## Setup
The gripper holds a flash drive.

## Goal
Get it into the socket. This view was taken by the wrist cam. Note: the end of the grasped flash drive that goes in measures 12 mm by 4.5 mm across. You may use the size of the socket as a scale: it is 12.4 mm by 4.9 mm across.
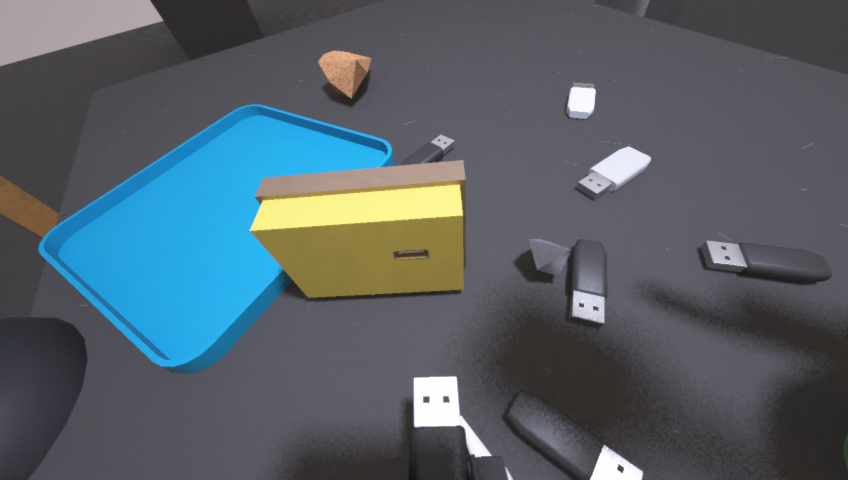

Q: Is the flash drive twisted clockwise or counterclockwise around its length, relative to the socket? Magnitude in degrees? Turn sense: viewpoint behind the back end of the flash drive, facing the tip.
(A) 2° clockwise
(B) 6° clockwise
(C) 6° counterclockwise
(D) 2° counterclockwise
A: B
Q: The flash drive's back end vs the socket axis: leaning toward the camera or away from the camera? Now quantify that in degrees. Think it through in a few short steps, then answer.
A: If it were straight, the flash drive would be seen about 77° from end-on
It's seen about 76° from end-on
Its back end leans 77 - 76 = 1° toward the camera, so its tip points away from the camera
Answer: toward, 1°
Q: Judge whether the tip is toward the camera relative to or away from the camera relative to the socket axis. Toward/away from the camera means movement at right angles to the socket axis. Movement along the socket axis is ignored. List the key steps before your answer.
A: Tip at (434, 378), socket at (411, 254)
Gap along the axis ≈ 44.2 mm
Pushed straight in, it lands at (432, 250)
Its miss has a component of 4.0 px toward the camera
Scale that way ≈ 1.55 px/mm
Offset = 4.0 / 1.55 = 2.6 mm
Answer: toward
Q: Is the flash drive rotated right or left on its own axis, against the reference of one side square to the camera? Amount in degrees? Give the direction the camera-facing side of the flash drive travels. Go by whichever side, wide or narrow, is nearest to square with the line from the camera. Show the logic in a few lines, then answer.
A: Across its tip, its midline runs from (413, 379) to (456, 378)
Square to the camera, that would run from (413, 379) to (456, 377)
So it's rolled about 2° right
Answer: right, 2°
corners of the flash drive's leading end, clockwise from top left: (413, 377), (456, 376), (455, 380), (413, 381)
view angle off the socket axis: 55°
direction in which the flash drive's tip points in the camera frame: [-0.02, -0.79, 0.61]
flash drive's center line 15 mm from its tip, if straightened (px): (436, 441)
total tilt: 1°
